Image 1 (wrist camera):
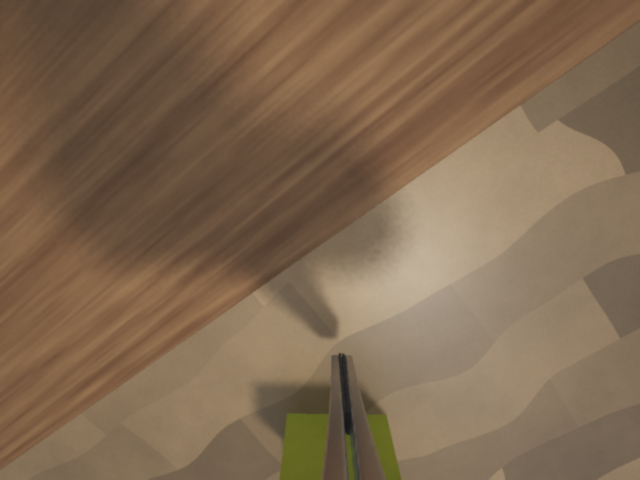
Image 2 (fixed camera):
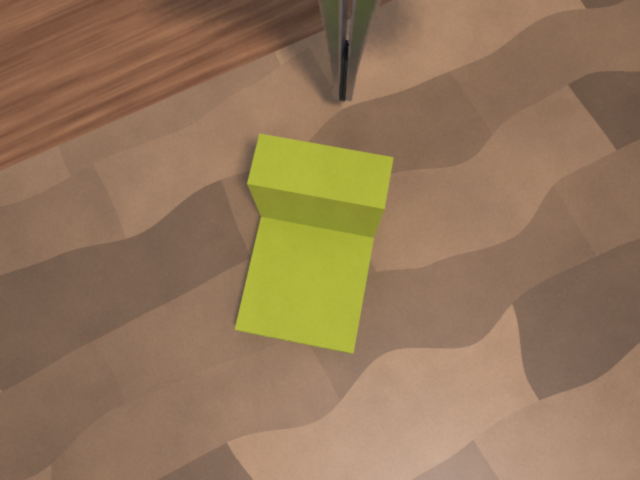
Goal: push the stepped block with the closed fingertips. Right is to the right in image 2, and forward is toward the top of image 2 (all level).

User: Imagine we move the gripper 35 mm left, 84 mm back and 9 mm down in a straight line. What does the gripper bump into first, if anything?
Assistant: The stepped block
